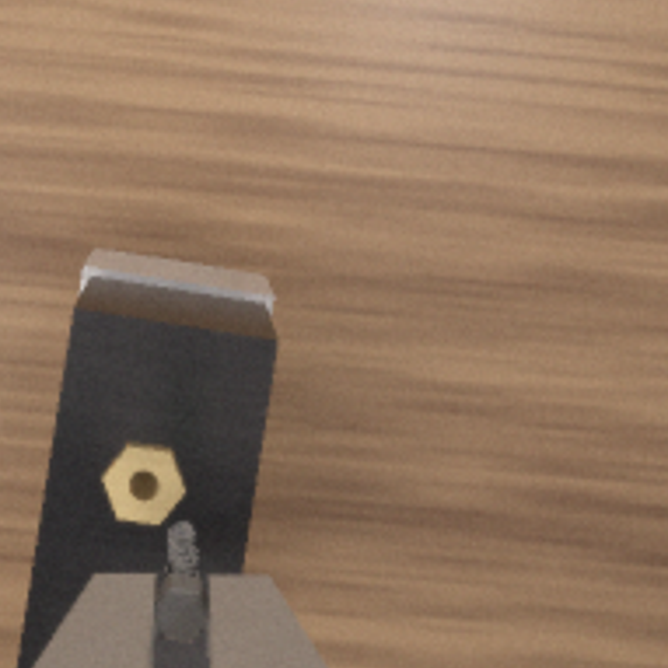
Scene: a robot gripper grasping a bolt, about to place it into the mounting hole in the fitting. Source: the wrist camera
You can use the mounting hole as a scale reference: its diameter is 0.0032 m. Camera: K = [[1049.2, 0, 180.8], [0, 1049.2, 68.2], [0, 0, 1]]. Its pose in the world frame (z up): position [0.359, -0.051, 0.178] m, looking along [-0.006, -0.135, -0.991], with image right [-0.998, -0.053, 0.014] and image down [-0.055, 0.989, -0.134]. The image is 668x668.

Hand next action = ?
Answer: Shift the bolt 0.43 cm to the left and 0.48 cm nearer to the camera. Then guide it straight in.
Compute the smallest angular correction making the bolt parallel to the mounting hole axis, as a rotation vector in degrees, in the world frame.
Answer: [0, 0, 0]
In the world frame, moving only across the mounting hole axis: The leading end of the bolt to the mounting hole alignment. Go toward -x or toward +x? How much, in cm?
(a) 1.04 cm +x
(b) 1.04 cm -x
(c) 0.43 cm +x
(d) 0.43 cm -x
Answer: c
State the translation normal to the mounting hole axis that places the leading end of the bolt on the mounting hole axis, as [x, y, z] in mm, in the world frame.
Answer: [4.3, -4.8, 0.5]
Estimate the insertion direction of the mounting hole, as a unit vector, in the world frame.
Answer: [-0.01, -0.12, -0.99]
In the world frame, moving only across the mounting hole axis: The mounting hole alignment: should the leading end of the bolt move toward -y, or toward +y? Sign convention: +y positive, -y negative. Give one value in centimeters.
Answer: -0.48
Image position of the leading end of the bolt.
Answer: (182, 534)
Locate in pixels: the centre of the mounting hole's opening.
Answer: (143, 485)
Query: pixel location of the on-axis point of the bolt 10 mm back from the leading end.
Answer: (181, 579)
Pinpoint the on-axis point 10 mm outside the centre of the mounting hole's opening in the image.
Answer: (139, 525)
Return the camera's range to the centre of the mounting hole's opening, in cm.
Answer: 12.0 cm
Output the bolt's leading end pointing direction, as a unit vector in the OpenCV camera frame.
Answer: [0.00, 0.02, 1.00]
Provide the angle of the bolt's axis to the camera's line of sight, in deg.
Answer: 23
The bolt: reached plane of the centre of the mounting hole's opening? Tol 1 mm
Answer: yes
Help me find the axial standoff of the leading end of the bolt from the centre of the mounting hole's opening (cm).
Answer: 0.02
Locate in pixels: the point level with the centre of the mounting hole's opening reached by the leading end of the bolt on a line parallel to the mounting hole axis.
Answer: (182, 534)
